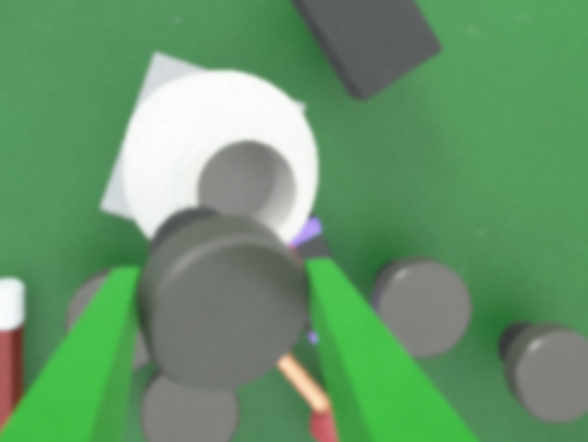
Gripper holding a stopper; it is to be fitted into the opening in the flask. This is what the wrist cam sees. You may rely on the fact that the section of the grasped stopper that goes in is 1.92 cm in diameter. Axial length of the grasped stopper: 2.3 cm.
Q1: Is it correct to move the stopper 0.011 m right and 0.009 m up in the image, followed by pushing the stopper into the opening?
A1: Not yet. Tilt the stopper's back end 11 deg left and 16 deg up in the image, pivoting on its leading end. Then make that move, and slide it straight in.
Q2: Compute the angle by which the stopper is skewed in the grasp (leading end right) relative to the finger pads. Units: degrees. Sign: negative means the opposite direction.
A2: -17
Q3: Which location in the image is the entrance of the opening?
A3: (247, 190)
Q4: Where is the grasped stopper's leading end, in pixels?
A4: (191, 246)
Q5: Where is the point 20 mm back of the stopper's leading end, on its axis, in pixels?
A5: (225, 306)
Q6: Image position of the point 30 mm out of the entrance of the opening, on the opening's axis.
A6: (279, 217)
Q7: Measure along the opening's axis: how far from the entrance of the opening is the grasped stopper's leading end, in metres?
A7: Hard to tell when looking along the axis: roughly 0.000 to 0.008 m. A look from the side would settle it.
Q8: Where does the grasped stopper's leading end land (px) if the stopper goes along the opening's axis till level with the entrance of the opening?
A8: (189, 241)
